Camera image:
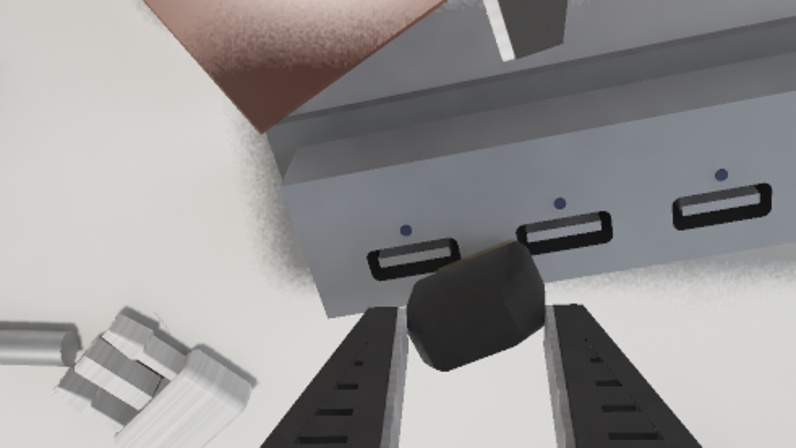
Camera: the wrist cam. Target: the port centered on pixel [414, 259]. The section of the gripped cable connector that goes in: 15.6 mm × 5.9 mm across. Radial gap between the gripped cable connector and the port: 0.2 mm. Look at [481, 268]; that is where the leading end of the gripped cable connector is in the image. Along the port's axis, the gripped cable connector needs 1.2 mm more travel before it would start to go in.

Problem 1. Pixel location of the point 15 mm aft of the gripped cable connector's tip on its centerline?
[475, 305]
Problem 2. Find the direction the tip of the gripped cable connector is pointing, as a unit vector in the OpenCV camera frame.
[0.09, -0.40, 0.91]
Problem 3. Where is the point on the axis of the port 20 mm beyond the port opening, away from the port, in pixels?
[406, 329]
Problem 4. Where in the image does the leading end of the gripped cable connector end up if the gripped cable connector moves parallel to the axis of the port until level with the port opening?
[481, 264]
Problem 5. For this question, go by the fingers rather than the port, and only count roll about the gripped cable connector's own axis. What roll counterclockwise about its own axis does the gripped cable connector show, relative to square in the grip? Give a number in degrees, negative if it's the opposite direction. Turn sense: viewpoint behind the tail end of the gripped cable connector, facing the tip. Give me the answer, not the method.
24
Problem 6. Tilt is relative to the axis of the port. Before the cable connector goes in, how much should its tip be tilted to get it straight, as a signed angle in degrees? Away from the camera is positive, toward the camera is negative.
-9°
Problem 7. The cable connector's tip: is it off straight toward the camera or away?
Away, by 9°.
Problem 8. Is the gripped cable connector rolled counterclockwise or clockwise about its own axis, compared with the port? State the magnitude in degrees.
counterclockwise, 14 deg
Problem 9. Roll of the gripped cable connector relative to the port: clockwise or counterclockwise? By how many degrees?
counterclockwise, 14 deg
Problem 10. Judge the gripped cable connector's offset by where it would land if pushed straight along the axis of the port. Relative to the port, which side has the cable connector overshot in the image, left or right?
Right
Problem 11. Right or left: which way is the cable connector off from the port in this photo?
It's off to the right.
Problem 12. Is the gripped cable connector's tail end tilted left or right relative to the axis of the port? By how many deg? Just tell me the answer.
left, 5 deg
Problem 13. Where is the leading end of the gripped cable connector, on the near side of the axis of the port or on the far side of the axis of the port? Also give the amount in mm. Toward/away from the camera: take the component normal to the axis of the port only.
0 mm
